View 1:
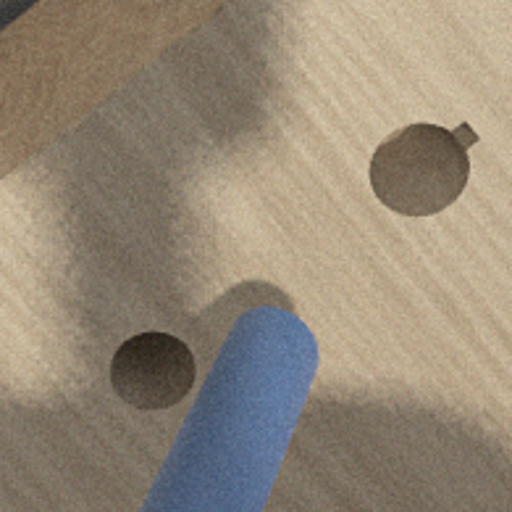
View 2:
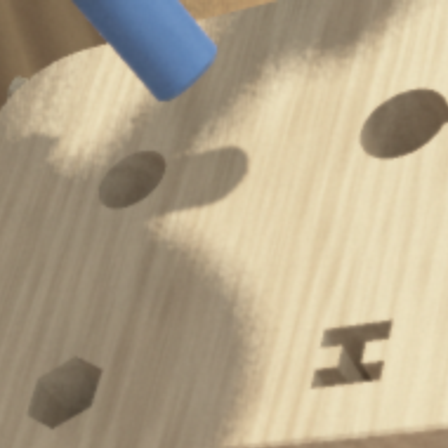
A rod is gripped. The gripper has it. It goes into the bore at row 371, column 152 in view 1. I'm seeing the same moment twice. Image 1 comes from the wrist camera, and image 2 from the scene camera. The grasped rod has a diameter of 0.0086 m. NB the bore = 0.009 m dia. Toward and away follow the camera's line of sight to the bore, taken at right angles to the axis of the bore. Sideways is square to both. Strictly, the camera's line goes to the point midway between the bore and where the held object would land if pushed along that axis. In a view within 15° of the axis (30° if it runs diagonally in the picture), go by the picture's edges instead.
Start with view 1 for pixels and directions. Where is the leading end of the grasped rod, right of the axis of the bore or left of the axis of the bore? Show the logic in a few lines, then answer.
Tip at (275, 345), bore at (152, 371)
Gap along the axis ≈ 11.7 mm
Pushed straight in, it lands at (252, 285)
Its miss has a component of 119.9 px right
Scale that way ≈ 9.74 px/mm
Offset = 119.9 / 9.74 = 12.3 mm
Answer: Right

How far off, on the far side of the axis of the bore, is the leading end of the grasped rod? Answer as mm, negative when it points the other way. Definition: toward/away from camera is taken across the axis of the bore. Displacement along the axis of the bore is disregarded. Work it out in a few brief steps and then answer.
View 1: tip at (275, 345), bore at (152, 371)
View 2: tip at (190, 77), bore at (131, 179)
Let g be the gap along the axis, d the offset away from view 1's camera, and s the offset to the right in view 1
s ≈ 12.3 mm
In view 1 it looks -0.2 mm out along the axis: 0.51 g + 0.86 d - 0.06 s = -0.2
In view 2 it looks 5.1 mm out along the axis: 0.82 g - 0.28 d - 0.51 s = 5.1
Solving: g = 11.7 mm, d = -6.3 mm
Answer: -6.3

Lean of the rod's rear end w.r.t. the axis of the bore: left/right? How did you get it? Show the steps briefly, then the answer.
Tip at (275, 345)
20 mm back along its center line: (221, 467)
If it were straight, that would be at (323, 472)
The difference has a component of 96.4 px left
At about 12.25 px/mm, that's 96.4 / 12.25 = 7.9 mm
Its rear end leans asin(7.9 / 20) = 23° that way, so its tip points right
Answer: Left

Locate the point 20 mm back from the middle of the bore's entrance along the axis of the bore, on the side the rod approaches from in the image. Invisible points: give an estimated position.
(178, 489)

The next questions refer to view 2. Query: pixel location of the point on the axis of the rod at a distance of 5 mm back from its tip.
(160, 42)

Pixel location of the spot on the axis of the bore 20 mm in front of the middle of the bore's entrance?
(45, 55)

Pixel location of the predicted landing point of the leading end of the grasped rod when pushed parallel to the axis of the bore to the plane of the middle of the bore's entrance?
(236, 152)
